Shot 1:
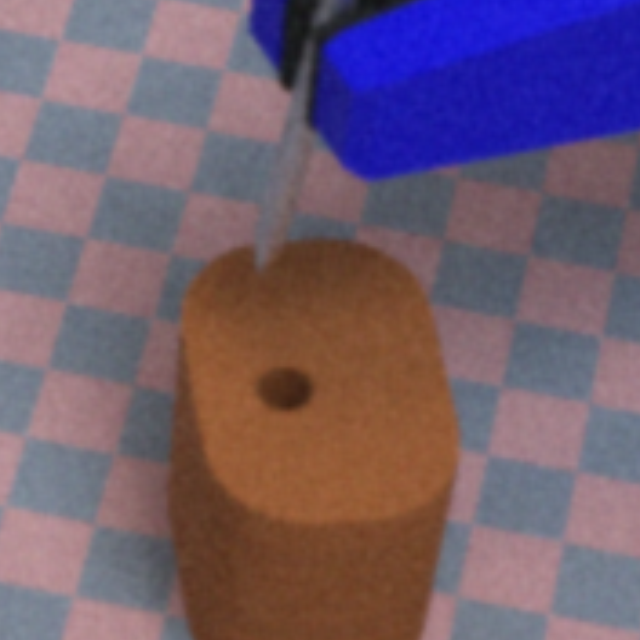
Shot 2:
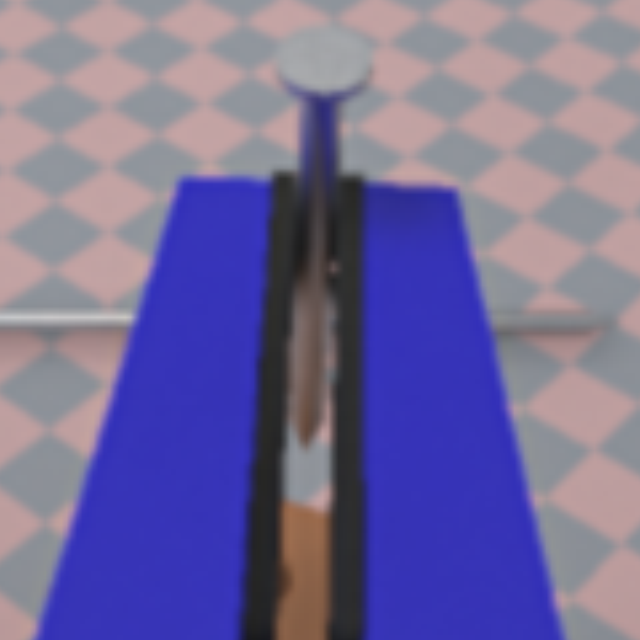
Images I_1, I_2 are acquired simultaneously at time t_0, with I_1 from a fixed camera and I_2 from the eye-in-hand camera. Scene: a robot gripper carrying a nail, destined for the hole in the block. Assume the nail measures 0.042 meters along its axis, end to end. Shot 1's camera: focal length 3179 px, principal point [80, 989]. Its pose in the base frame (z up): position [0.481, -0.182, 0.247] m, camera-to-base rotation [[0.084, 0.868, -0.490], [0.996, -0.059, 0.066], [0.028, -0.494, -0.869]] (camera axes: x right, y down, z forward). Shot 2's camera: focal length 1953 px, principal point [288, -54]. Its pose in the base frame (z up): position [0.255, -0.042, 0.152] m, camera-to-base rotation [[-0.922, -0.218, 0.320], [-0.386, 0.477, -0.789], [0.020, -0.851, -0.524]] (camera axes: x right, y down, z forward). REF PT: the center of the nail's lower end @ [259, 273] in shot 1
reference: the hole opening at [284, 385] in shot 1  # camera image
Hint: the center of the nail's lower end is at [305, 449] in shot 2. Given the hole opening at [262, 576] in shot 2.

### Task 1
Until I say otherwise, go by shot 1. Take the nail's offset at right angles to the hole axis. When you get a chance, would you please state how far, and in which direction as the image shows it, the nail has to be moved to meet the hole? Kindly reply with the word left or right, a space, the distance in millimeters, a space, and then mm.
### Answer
right 3.4 mm

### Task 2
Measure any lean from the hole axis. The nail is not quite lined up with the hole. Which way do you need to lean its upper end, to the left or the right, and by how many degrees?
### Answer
To the left, 7°

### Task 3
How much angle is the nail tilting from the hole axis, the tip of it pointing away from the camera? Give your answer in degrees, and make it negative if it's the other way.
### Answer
-5

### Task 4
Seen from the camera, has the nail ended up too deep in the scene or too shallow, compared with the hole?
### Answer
Too deep

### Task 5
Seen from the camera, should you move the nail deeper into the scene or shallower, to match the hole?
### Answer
Shallower
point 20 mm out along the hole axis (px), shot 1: [304, 228]
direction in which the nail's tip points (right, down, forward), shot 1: [-0.16, 0.55, 0.82]
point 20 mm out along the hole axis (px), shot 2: [266, 394]
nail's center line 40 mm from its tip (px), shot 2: [322, 81]
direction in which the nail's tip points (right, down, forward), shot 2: [-0.02, 0.76, 0.65]
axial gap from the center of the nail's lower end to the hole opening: 12.4 mm
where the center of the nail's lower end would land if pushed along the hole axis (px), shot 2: [301, 558]
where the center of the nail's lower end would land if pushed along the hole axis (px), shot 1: [249, 368]

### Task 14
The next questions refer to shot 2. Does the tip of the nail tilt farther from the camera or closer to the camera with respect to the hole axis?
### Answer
farther

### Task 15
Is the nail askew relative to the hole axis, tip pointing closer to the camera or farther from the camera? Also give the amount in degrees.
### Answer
farther, 9 degrees
